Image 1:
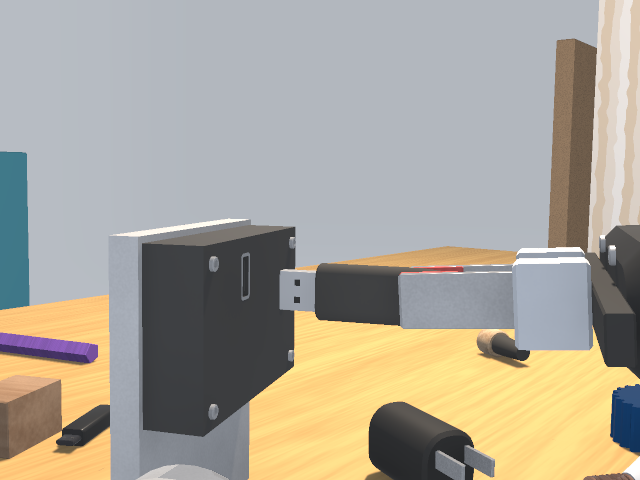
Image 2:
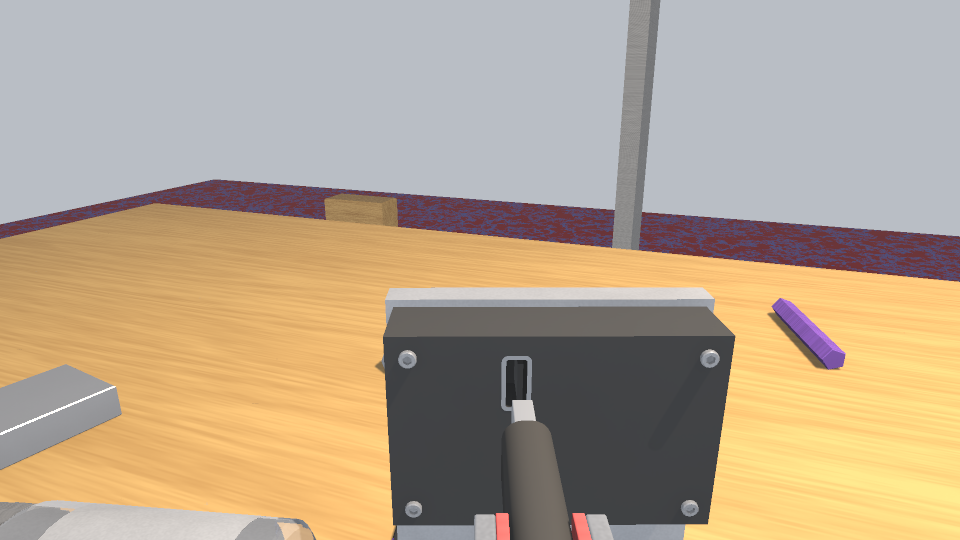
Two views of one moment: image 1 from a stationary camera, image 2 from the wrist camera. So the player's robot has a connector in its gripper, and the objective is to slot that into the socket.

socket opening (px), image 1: (245, 276)
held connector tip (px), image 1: (281, 289)
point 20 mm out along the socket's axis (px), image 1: (307, 279)
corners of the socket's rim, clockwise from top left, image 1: (242, 257), (248, 255), (248, 295), (242, 297)
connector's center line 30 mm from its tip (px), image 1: (377, 294)
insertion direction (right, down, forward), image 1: [-0.96, -0.04, 0.27]
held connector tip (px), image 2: (521, 423)
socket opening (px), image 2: (516, 383)
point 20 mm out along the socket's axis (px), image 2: (522, 431)
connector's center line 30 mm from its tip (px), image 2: (533, 518)
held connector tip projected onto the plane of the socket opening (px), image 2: (518, 396)
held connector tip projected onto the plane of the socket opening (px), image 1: (246, 287)
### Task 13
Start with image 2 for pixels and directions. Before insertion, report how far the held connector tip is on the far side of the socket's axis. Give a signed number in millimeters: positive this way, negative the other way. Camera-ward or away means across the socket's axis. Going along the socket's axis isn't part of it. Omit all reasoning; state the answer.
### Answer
3.4
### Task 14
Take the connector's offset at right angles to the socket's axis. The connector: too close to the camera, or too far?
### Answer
Too far
